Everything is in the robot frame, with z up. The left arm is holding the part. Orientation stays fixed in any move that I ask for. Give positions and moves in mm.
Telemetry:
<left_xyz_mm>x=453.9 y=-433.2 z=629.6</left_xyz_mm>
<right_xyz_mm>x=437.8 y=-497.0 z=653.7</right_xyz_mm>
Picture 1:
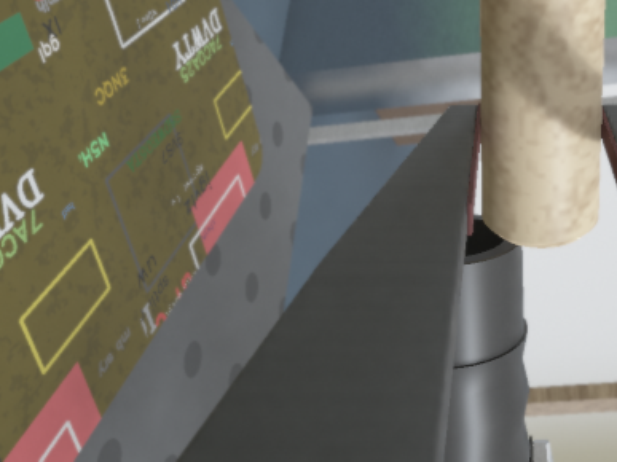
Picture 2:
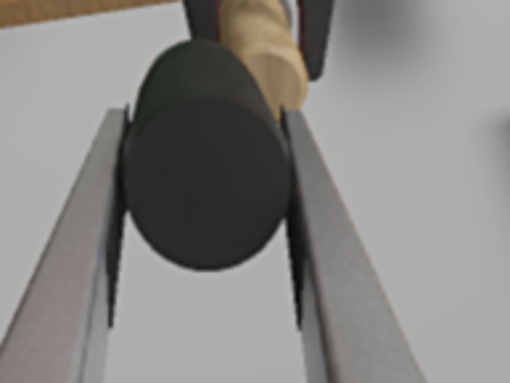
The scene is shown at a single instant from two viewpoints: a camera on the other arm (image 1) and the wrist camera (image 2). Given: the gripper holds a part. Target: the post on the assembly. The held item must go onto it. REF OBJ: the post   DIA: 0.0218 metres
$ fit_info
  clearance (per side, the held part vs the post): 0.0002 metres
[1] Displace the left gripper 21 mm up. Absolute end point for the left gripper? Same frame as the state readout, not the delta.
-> x=453.9 y=-433.2 z=650.6
